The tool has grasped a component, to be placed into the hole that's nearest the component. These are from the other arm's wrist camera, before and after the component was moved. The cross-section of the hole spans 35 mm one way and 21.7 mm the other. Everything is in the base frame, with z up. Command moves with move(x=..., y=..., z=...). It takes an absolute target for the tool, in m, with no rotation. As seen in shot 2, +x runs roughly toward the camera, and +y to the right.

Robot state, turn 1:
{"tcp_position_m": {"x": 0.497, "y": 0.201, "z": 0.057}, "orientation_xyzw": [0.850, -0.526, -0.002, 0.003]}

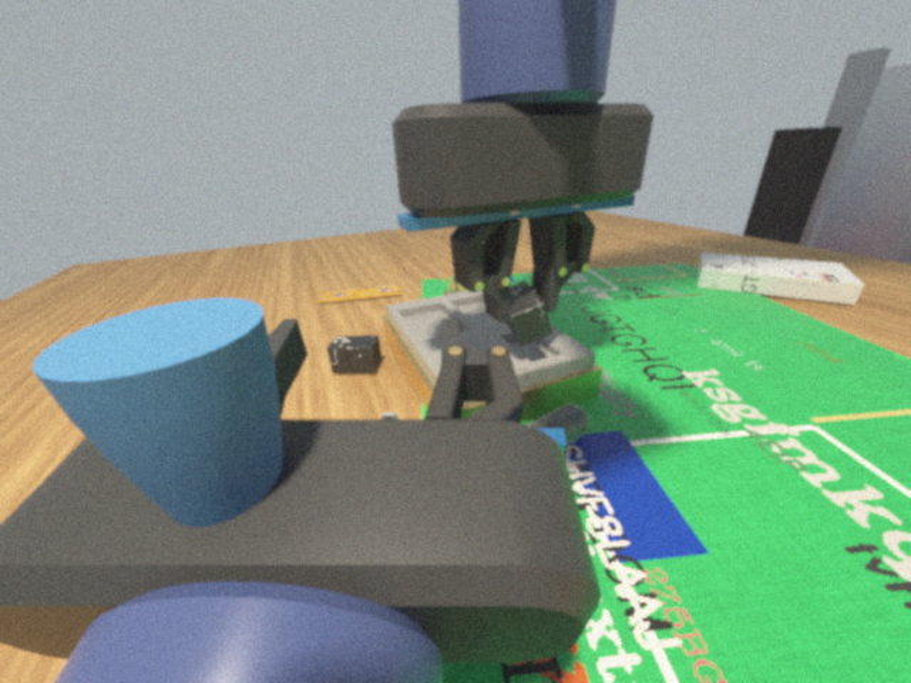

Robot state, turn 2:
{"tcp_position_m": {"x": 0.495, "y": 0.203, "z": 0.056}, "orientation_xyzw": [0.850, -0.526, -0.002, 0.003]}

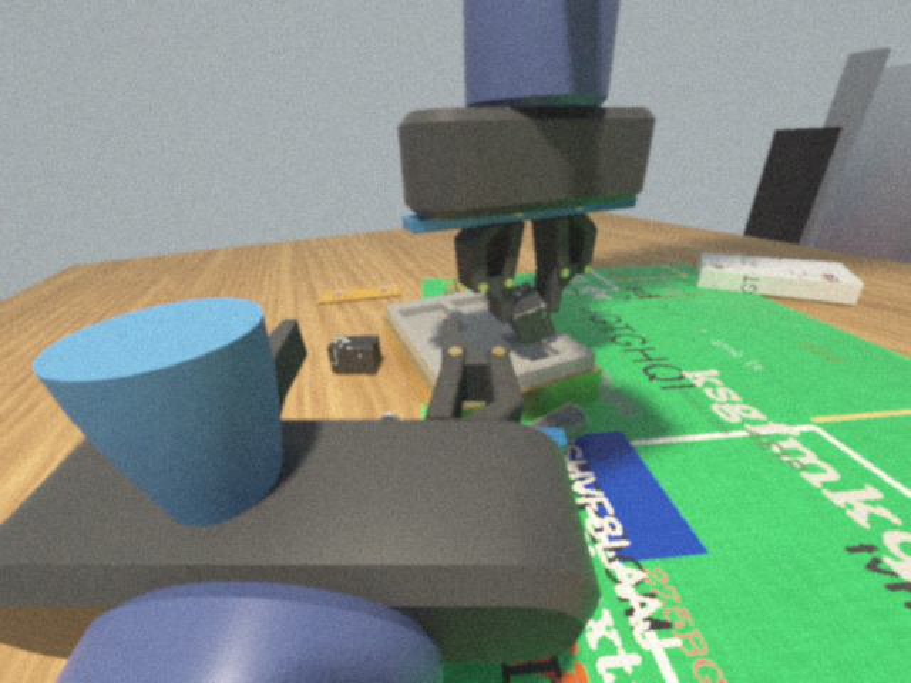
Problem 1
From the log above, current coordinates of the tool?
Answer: {"x": 0.495, "y": 0.203, "z": 0.056}
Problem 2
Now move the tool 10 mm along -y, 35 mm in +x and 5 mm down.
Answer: move(x=0.530, y=0.193, z=0.051)
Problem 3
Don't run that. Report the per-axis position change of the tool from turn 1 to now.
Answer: {"x": -0.002, "y": 0.002, "z": -0.001}
